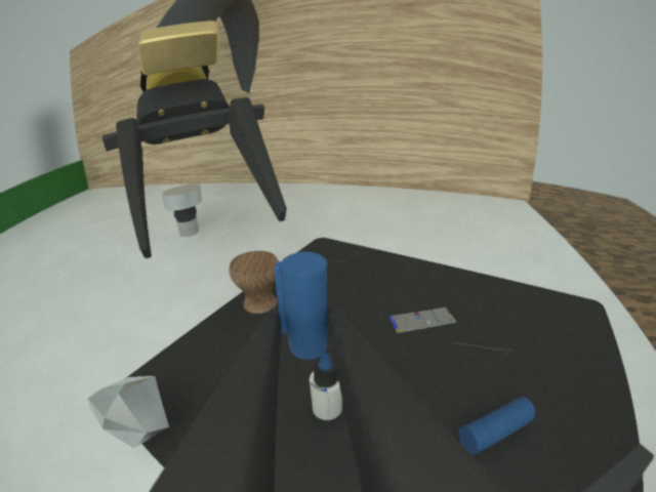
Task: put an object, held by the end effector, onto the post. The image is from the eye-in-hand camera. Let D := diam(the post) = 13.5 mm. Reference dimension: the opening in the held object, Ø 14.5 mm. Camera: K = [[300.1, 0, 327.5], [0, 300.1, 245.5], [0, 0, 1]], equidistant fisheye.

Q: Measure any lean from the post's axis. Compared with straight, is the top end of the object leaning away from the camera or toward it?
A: Toward

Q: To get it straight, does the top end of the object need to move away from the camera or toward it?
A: Away

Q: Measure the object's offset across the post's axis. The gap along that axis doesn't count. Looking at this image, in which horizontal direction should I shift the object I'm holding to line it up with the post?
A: To the right.
